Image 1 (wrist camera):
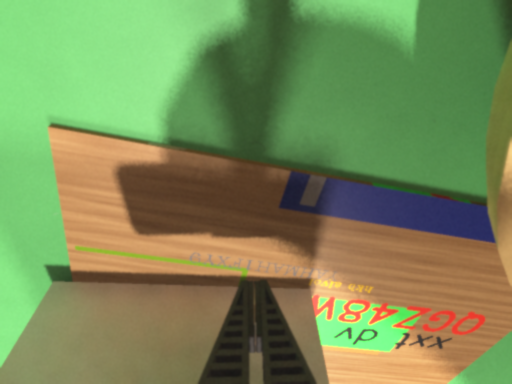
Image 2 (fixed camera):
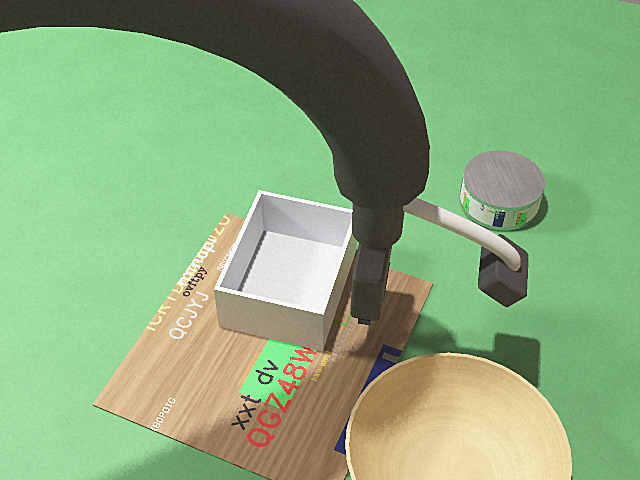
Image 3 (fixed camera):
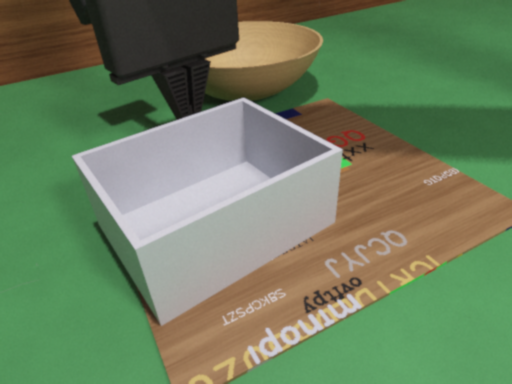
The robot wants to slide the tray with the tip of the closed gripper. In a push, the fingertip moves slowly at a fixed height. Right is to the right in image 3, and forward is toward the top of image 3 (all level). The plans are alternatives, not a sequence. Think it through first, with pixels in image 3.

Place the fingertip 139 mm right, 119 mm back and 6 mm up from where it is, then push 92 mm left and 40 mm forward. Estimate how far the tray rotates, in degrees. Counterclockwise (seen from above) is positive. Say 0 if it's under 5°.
Center of mass: (211, 199)
Path: (400, 208) to (241, 174)
Looking along the push, its line passes 17 mm right of the center of mass.
Pushing on the right turns it counterclockwise.
Answer: 15

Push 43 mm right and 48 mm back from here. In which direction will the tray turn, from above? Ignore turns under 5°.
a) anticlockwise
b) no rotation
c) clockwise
Center of mass: (211, 199)
Path: (189, 129) to (238, 157)
Looking along the push, its line passes 40 mm left of the center of mass.
Pushing on the left turns it clockwise.
Answer: c
